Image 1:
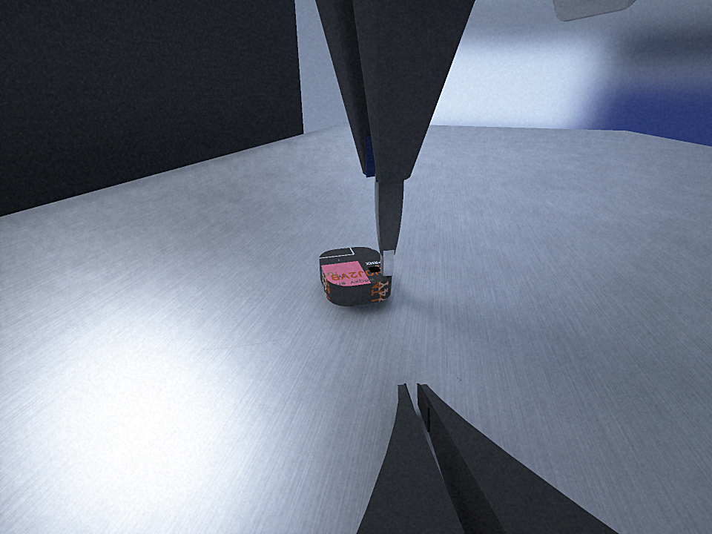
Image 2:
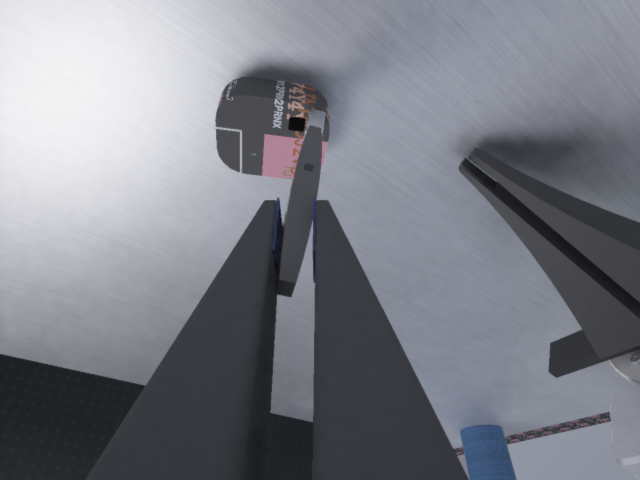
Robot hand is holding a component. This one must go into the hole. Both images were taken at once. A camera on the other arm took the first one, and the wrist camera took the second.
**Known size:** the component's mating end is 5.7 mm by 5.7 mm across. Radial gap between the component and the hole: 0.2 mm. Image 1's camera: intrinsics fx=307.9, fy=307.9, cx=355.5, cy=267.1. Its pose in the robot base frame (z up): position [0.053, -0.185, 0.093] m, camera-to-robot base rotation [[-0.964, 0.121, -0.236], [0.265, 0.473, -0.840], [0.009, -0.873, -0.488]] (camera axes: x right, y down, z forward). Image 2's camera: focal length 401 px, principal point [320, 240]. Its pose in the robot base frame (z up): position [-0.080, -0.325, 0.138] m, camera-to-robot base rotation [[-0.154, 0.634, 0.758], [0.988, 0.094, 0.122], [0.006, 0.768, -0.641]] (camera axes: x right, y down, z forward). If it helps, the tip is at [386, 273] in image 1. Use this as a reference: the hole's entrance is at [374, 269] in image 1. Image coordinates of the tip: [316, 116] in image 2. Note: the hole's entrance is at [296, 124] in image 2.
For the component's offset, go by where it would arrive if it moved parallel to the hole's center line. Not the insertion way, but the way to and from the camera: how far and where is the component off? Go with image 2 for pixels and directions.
3.7 mm too close to the camera

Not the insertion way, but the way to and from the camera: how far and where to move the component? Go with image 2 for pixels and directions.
3.7 mm farther from the camera

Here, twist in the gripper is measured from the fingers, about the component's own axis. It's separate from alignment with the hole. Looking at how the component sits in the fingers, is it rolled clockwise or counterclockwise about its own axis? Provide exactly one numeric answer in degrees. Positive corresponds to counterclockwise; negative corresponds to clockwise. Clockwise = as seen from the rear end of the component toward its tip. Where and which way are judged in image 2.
-13

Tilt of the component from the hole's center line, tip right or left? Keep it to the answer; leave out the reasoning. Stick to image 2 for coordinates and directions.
Right

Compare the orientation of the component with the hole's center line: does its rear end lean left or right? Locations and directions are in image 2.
Left

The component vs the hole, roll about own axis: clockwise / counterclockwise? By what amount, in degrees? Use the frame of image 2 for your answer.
Clockwise, 4°
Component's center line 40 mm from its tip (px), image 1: [388, 195]
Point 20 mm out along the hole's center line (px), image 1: [376, 234]
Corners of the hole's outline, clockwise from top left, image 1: [367, 267], [378, 266], [381, 271], [371, 272]
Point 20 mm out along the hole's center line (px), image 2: [295, 159]
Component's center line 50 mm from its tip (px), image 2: [298, 217]
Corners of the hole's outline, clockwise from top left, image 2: [289, 115], [306, 118], [304, 132], [287, 130]
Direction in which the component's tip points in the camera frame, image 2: [0.09, -0.75, 0.65]
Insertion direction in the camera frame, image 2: [-0.01, -0.77, 0.64]
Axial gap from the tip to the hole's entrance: 0.4 mm
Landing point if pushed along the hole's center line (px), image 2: [316, 116]
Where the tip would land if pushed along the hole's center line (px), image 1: [386, 274]
